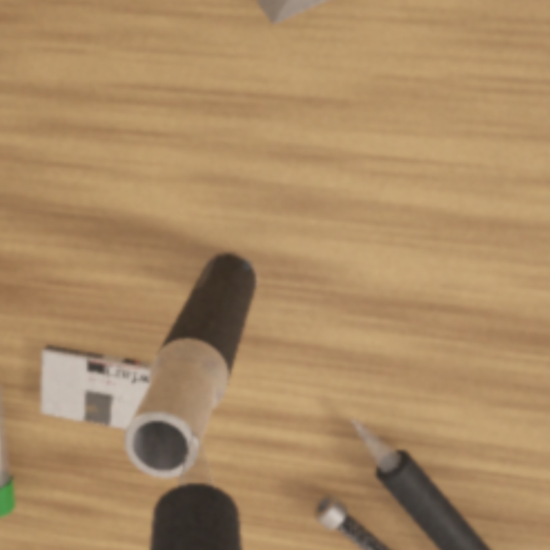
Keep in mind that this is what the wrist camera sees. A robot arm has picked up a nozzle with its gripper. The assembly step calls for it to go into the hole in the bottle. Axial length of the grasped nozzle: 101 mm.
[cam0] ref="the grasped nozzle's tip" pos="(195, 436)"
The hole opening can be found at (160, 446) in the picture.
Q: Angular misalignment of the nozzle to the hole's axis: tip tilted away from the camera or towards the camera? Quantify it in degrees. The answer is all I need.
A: 0°
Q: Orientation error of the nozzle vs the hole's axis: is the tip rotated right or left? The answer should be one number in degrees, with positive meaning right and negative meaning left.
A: -11
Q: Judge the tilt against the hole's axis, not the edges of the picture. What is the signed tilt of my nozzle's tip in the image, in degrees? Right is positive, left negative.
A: -11°
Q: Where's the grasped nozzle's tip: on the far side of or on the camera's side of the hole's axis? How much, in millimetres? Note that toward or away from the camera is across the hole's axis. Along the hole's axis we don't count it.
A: camera's side, 5.8 mm
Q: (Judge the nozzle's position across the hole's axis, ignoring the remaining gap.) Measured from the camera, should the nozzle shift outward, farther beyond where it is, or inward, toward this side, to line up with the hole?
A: Outward
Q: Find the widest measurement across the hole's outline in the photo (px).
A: 58 px
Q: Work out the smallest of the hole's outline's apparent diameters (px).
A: 48 px
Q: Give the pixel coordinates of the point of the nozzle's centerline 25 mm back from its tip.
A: (195, 519)
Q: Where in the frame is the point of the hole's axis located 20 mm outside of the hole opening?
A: (136, 504)
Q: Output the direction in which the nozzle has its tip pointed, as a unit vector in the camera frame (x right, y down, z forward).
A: [0.00, -0.40, 0.92]
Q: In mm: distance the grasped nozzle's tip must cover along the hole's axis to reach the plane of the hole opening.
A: 0.3 mm
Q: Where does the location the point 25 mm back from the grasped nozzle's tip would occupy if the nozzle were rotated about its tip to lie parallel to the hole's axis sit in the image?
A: (170, 511)
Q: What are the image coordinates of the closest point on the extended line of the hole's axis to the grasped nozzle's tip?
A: (160, 447)
